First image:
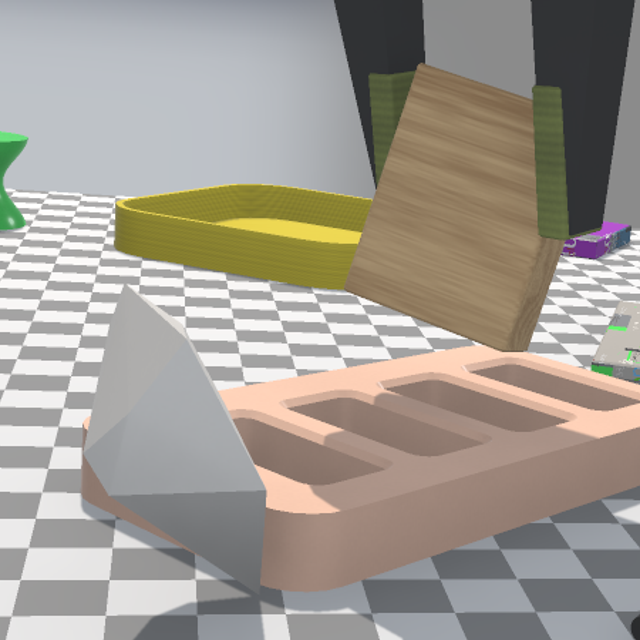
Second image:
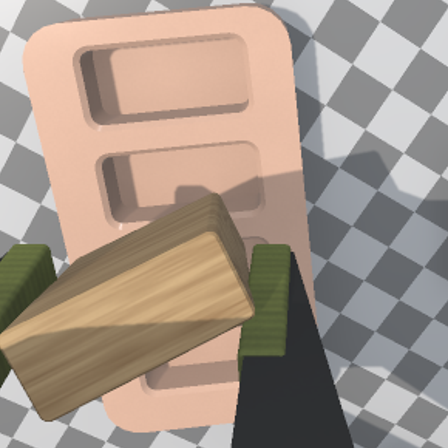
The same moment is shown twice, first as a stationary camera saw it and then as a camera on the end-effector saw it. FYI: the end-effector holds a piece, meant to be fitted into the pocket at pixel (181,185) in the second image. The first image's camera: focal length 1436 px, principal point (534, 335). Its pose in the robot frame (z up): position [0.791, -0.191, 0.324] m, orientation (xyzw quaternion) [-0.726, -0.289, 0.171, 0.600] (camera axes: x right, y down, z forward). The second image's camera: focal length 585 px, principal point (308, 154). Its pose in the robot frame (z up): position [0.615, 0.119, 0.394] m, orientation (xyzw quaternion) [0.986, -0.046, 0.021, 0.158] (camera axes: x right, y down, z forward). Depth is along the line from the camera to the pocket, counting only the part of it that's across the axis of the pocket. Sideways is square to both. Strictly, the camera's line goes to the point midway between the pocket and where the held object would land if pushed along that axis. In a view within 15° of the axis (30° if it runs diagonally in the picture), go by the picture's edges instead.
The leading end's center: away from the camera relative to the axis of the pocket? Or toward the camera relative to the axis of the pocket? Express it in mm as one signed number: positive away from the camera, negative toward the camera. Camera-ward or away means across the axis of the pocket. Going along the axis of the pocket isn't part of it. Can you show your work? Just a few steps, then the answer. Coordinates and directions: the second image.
The second image: leading end at (161, 254), pocket at (181, 185)
The first image: leading end at (435, 321), pocket at (474, 400)
Let g be the gap along the axis, d the offset away from the second image's camera, and s the offset to the right in the second image
s ≈ 2.0 mm
In the second image it looks 18.9 mm out along the axis: 0.39 g + 0.92 d - 0.01 s = 18.9
In the first image it looks 17.1 mm out along the axis: 0.96 g - 0.1 d - 0.25 s = 17.1
Solving: g = 19.6 mm, d = 12.3 mm
Final answer: 12.3
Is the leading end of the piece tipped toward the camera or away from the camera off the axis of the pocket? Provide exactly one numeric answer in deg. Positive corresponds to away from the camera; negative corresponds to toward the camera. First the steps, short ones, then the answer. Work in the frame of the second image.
Leading end at (161, 254)
50 mm back along its center line: (133, 319)
If it were straight, that would be at (112, 381)
The difference has a component of 59.9 px toward the camera
At about 4.63 px/mm, that's 59.9 / 4.63 = 12.9 mm
Its tail end leans asin(12.9 / 50) = 15° that way, so its leading end points away from the camera
Final answer: 15
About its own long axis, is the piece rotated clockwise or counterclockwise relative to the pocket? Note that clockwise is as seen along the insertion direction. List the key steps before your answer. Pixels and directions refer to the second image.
Across its leading end, its midline runs from (147, 226) to (176, 282)
Matched to the pocket, that would run from (157, 223) to (165, 285)
So it's rolled about 19° counterclockwise
Final answer: Counterclockwise
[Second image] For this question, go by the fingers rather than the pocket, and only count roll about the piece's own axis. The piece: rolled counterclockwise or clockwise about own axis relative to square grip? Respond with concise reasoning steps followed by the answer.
Across its leading end, its midline runs from (147, 226) to (176, 282)
Square in the fingers, that would run from (161, 223) to (162, 285)
So it's rolled about 25° counterclockwise
Final answer: Counterclockwise
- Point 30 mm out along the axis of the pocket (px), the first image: (486, 275)
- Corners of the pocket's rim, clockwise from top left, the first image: (376, 384), (436, 372), (576, 416), (519, 431)
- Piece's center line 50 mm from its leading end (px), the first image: (506, 111)
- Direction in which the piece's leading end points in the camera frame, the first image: [-0.33, 0.94, 0.10]
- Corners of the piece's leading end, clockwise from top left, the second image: (75, 261), (216, 192), (244, 248), (106, 317)
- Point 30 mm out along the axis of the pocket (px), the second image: (163, 230)
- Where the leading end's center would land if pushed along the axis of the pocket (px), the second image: (173, 223)
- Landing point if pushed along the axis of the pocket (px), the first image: (428, 403)
